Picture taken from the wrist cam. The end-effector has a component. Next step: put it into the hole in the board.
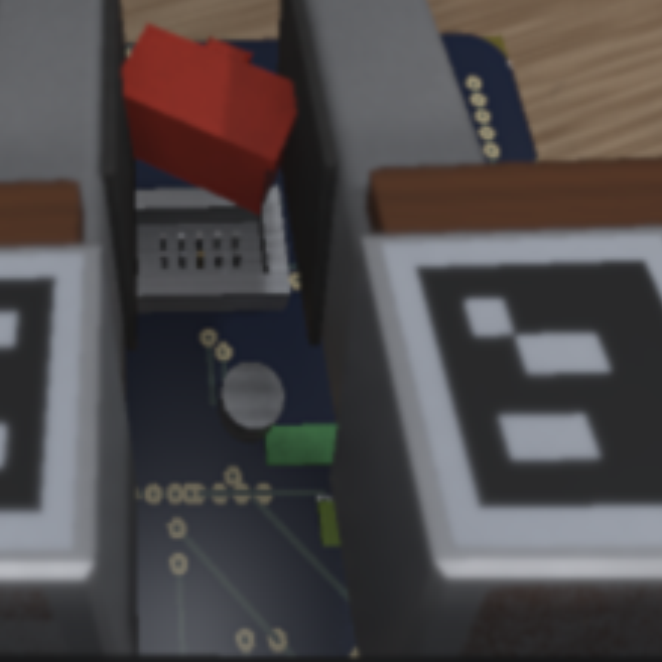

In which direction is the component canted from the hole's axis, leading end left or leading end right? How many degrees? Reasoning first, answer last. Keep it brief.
Leading end at (208, 156)
10 mm back along its center line: (207, 111)
If it were straight, that would be at (211, 110)
The difference has a component of 3.6 px left
At about 11.73 px/mm, that's 3.6 / 11.73 = 0.3 mm
Its tail end leans asin(0.3 / 10) = 2° that way, so its leading end points right
Answer: right, 2 degrees
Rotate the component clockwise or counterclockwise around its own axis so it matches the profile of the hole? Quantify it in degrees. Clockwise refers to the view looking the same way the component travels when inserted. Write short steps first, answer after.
Across its leading end, its midline runs from (146, 128) to (273, 185)
Matched to the hole, that would run from (139, 158) to (277, 153)
So it's rolled about 28° clockwise
Answer: counterclockwise, 28 degrees
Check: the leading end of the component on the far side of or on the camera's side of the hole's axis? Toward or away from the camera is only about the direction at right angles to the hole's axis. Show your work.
Leading end at (208, 156), hole at (200, 239)
Gap along the axis ≈ 17.3 mm
Pushed straight in, it lands at (203, 218)
Its miss has a component of 21.7 px away from the camera
Scale that way ≈ 9.17 px/mm
Offset = 21.7 / 9.17 = 2.4 mm
Answer: far side
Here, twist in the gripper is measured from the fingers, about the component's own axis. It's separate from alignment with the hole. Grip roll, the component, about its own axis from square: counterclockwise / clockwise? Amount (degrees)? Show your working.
Across its leading end, its midline runs from (146, 128) to (273, 185)
Square in the fingers, that would run from (139, 158) to (277, 153)
So it's rolled about 28° clockwise
Answer: clockwise, 28 degrees
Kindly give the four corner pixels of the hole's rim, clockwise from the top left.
(135, 208), (261, 205), (269, 273), (137, 275)
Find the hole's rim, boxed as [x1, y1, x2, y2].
[135, 205, 269, 275]
